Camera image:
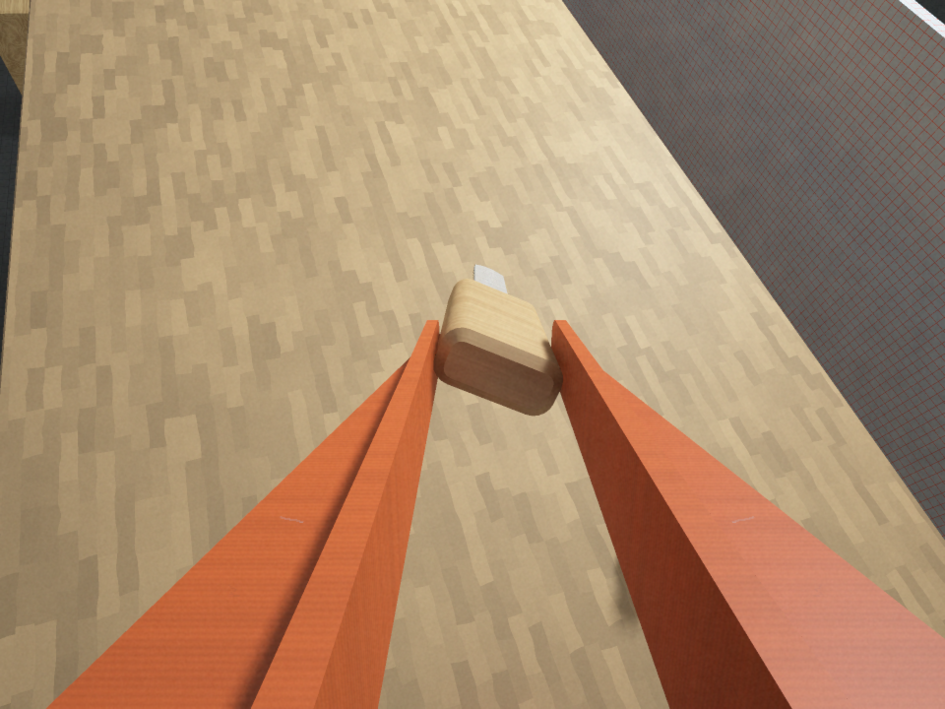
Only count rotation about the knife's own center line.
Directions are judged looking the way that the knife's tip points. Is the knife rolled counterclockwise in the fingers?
No
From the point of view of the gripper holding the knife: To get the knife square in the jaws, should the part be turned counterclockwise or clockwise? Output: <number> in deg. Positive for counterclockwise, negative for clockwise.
22
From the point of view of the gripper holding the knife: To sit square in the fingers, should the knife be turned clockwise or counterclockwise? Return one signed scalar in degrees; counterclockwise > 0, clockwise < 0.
22
